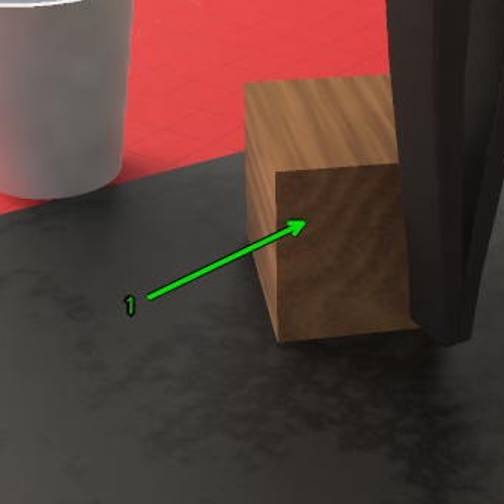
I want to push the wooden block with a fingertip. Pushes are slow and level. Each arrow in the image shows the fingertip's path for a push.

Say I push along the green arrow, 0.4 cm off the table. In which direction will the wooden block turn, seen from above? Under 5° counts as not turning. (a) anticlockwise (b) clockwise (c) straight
b

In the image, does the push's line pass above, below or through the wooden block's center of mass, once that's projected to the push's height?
Above it

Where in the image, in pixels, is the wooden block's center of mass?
(342, 200)

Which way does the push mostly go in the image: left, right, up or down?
right

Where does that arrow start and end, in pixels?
From (149, 297) to (302, 223)
